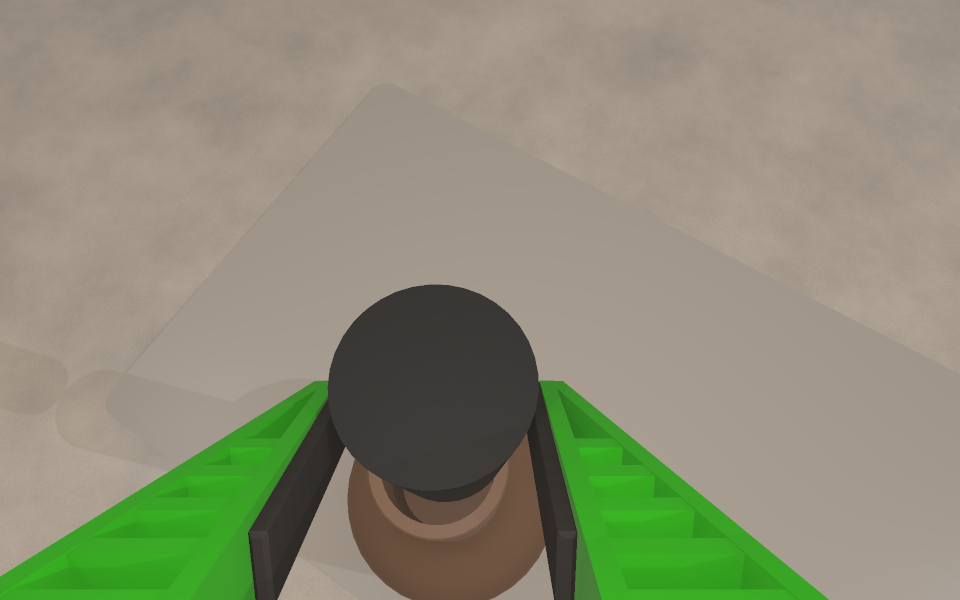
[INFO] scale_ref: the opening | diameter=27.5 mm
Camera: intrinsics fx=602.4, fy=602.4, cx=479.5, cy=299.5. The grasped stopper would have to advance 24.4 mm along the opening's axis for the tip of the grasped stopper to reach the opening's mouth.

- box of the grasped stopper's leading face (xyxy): [384, 377, 507, 502]
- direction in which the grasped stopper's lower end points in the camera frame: [-0.02, 0.38, 0.93]
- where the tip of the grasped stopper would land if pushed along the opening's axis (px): (451, 454)
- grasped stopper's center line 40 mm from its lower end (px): (435, 389)
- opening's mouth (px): (438, 463)
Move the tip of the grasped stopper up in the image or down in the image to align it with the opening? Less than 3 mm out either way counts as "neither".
neither
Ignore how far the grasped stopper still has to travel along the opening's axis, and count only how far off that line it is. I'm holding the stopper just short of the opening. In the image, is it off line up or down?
up
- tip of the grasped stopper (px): (446, 437)
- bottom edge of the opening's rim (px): (436, 525)
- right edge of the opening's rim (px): (495, 463)
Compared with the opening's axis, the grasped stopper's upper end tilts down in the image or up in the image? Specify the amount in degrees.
0°
